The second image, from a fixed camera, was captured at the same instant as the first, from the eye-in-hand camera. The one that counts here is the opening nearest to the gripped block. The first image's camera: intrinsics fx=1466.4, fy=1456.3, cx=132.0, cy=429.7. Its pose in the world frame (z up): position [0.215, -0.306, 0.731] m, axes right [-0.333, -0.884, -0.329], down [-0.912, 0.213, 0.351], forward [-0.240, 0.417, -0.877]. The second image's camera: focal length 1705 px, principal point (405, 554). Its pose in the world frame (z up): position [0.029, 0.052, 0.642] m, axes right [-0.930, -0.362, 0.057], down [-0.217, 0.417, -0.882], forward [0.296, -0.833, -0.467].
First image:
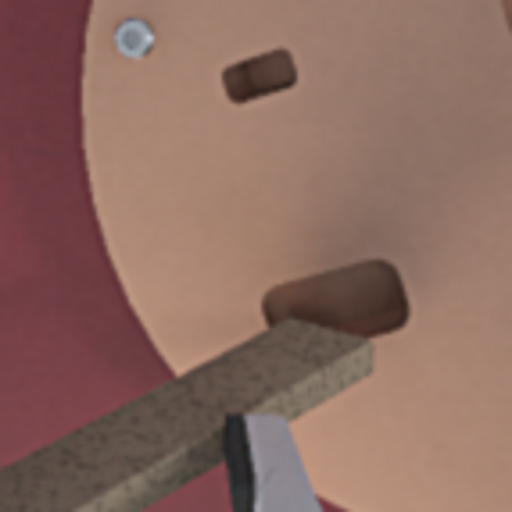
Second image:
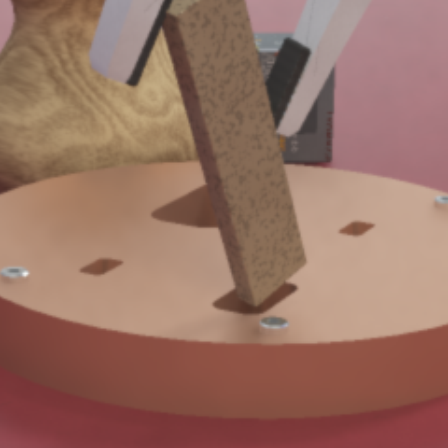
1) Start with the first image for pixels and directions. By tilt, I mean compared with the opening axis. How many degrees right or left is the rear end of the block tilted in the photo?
24.1° left.
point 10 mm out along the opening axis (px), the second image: (256, 248)
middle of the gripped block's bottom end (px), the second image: (272, 280)
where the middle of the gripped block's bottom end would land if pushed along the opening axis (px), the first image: (336, 336)

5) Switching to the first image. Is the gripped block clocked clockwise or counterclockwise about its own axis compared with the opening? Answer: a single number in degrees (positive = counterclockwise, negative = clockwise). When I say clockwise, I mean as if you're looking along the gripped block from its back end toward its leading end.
-19.8
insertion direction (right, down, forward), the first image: [0.33, -0.35, 0.88]
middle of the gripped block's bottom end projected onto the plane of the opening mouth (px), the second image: (272, 301)
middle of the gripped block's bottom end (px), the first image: (329, 345)

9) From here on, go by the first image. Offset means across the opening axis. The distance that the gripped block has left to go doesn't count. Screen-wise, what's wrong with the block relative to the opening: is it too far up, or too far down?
It's too far down on the screen.
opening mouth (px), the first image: (334, 308)
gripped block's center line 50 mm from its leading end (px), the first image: (89, 479)
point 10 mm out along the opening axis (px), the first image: (319, 328)
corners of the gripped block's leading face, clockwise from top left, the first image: (287, 317), (373, 340), (373, 374), (288, 349)
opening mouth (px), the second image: (255, 295)

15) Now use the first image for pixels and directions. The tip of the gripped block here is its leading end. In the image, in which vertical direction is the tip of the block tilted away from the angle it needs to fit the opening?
Up
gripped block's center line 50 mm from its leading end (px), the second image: (217, 66)
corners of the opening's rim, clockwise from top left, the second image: (205, 306), (253, 276), (303, 285), (258, 317)
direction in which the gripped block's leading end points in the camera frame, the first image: [0.68, -0.37, 0.63]
